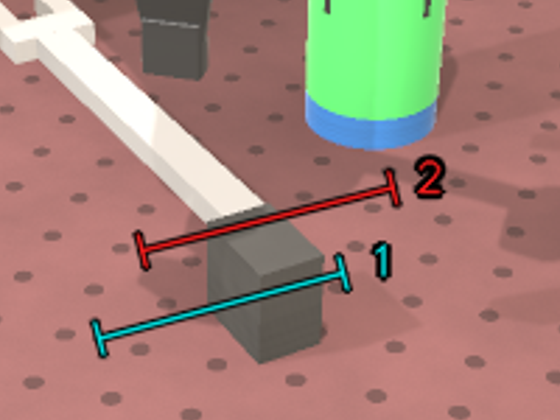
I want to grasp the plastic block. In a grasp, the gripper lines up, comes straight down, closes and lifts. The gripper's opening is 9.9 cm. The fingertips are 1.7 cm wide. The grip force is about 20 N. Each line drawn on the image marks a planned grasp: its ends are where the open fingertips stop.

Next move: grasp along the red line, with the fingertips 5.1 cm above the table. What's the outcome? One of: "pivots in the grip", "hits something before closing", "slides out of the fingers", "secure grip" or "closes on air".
closes on air
